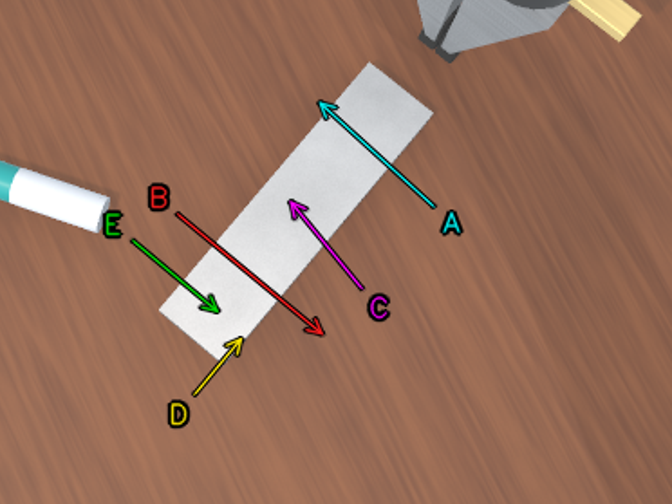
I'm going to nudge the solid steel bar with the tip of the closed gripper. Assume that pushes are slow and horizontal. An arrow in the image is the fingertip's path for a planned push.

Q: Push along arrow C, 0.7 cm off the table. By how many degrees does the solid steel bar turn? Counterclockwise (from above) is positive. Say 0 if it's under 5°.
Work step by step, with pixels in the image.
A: The push goes from (361, 288) to (291, 202).
In the image, it goes mostly up.
The center of mass is at (297, 212).
The push's line passes through the center of mass.
Pushing up, through the center of mass, slides it with almost no turn.
Answer: 0
